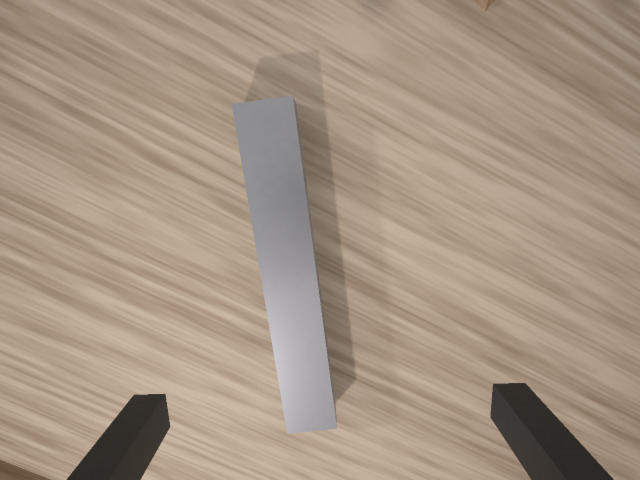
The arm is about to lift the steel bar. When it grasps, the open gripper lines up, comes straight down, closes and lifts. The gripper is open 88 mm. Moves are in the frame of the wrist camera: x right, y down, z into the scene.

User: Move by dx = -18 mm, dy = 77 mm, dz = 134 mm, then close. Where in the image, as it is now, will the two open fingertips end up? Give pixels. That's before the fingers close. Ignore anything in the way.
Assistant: [229, 428] and [363, 424]

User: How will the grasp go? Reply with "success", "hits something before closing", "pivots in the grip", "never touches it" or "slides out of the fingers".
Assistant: never touches it
